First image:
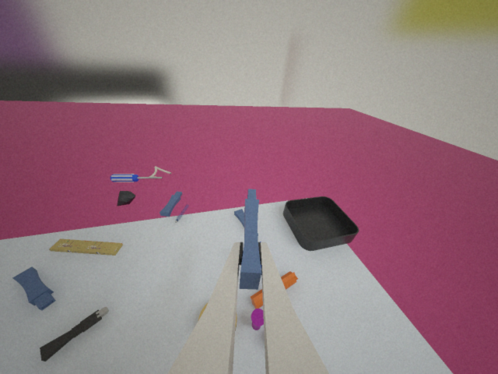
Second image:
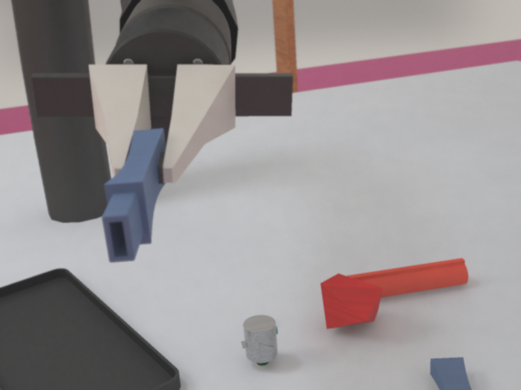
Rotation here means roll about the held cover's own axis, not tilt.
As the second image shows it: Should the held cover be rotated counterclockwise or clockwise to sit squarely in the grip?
Clockwise

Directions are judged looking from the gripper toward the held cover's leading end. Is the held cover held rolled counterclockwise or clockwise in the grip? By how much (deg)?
4.5° clockwise

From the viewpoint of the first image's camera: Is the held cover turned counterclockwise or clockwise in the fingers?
Clockwise

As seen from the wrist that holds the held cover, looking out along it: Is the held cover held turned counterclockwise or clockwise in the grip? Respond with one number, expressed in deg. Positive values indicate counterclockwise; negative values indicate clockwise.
-4.5
